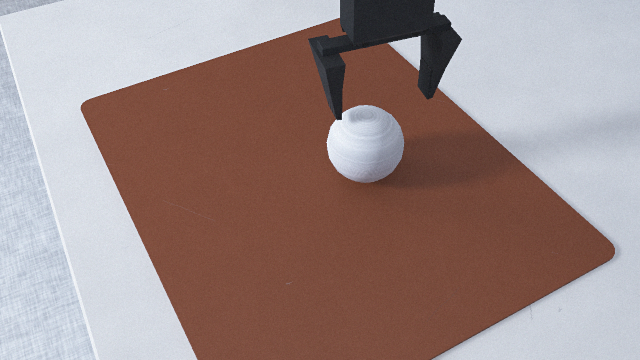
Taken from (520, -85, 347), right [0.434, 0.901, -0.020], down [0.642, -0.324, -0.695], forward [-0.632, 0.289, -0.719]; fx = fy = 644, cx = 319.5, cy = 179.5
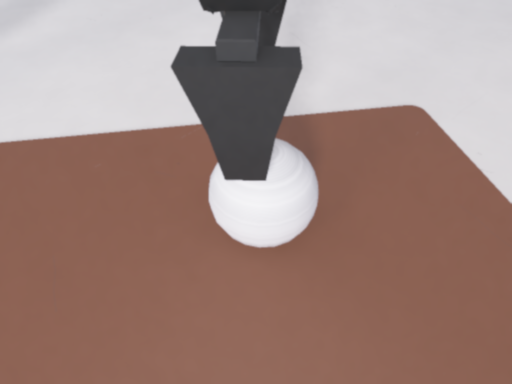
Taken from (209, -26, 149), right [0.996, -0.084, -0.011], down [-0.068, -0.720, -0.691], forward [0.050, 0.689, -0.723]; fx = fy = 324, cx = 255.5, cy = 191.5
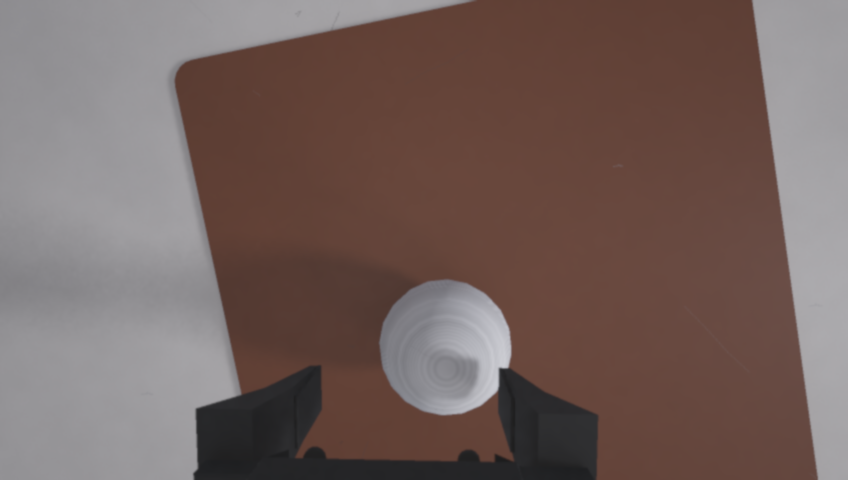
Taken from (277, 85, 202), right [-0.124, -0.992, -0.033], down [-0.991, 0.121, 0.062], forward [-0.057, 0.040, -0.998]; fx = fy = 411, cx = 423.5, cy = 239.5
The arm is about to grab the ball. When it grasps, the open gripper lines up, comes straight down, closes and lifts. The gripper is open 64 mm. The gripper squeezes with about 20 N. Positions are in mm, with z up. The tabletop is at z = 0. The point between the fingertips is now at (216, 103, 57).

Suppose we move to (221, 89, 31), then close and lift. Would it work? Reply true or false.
true
